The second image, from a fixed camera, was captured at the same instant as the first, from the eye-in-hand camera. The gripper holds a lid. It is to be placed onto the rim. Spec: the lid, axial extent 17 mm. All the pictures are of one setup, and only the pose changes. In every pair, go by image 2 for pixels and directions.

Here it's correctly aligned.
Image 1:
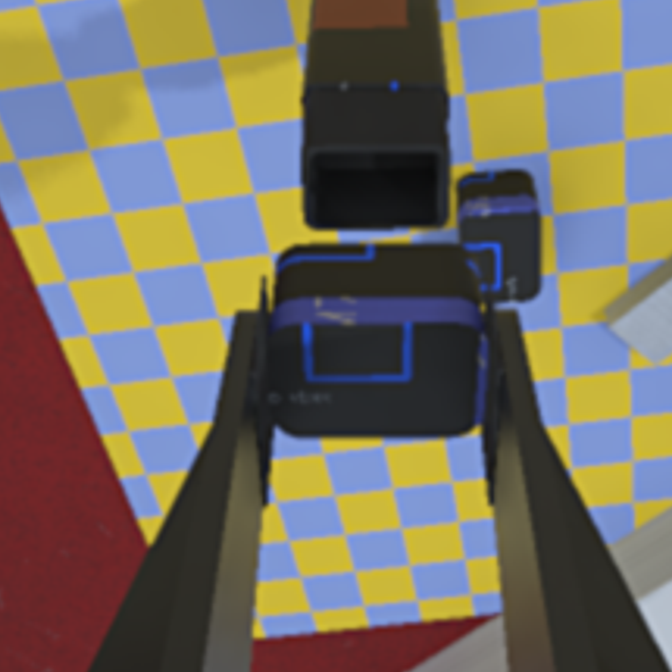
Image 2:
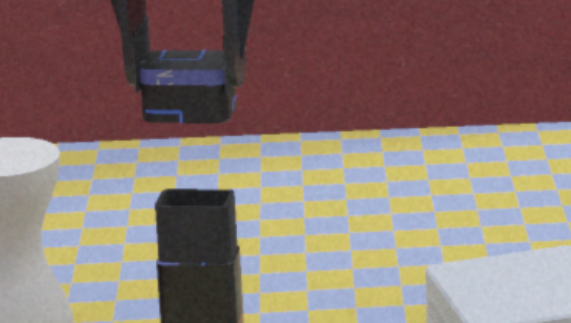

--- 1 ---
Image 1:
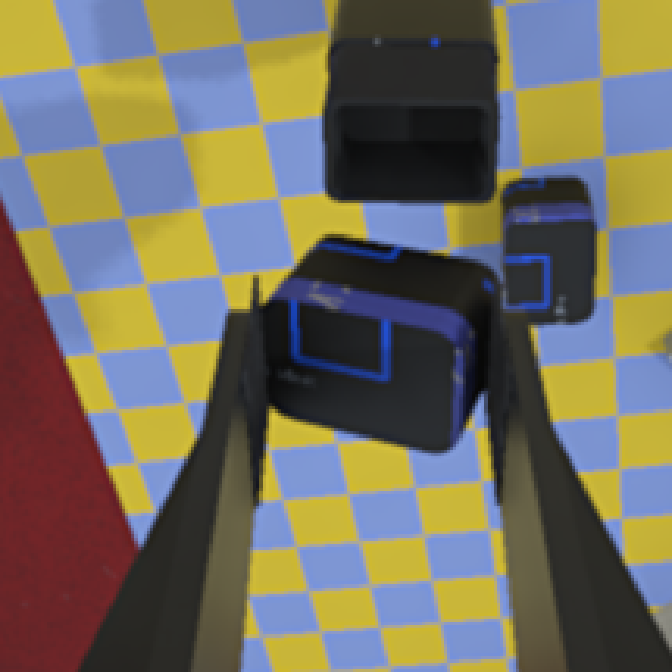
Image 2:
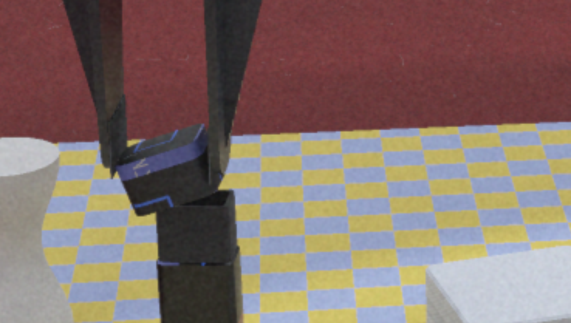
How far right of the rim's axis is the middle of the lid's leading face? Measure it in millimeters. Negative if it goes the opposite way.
-4
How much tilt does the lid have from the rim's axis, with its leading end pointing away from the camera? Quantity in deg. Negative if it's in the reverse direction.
-5
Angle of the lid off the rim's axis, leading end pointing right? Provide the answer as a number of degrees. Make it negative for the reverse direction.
18

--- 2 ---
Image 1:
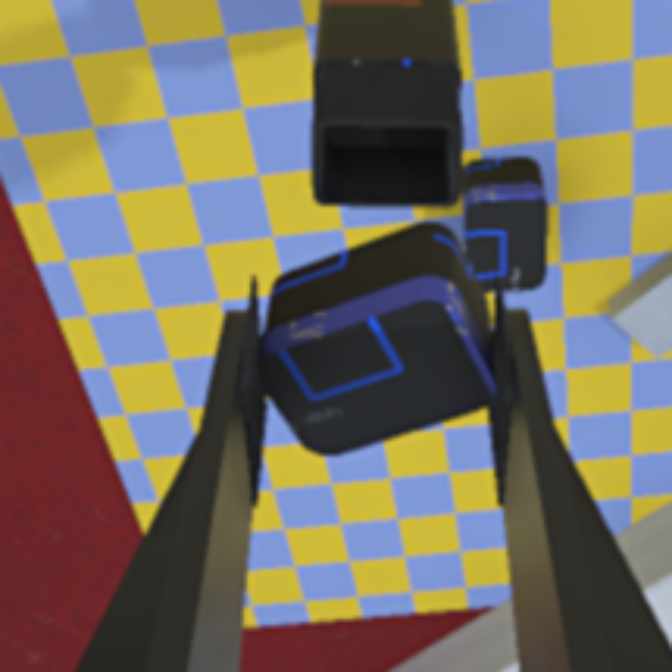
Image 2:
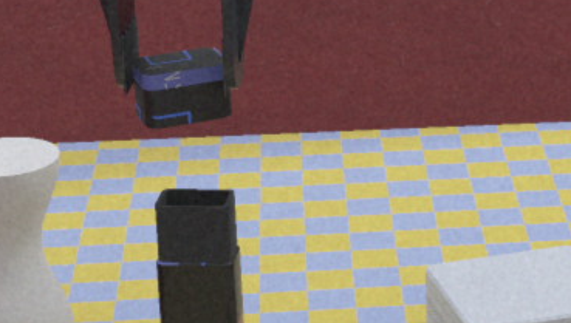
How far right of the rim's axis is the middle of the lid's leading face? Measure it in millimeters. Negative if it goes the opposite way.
-2
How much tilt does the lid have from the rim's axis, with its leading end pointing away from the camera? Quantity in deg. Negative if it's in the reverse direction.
0
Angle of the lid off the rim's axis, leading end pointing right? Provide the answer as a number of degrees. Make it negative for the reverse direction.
1

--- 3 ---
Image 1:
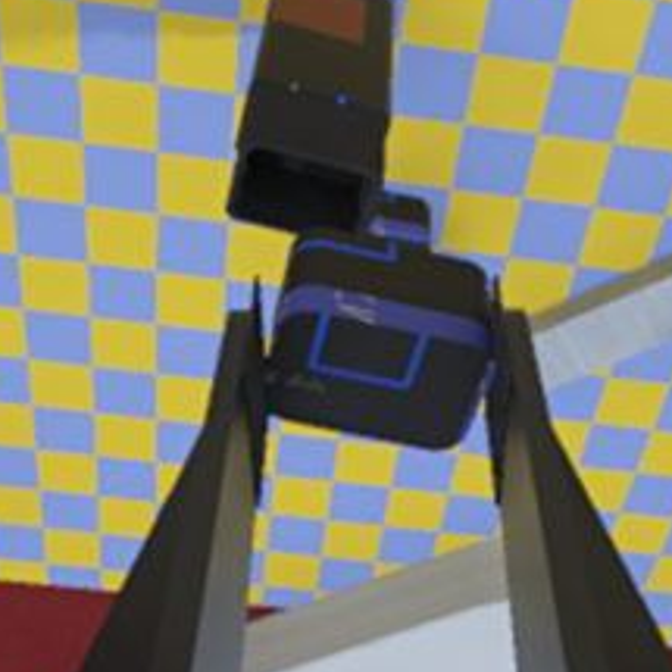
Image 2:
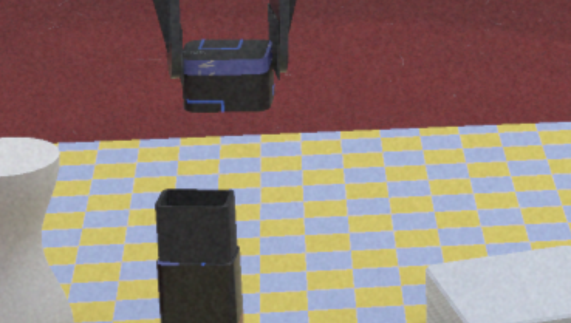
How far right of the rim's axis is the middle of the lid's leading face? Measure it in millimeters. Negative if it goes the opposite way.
12
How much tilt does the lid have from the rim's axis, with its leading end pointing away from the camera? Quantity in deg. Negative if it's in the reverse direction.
1
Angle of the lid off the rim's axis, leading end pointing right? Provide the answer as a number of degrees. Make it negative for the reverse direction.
1
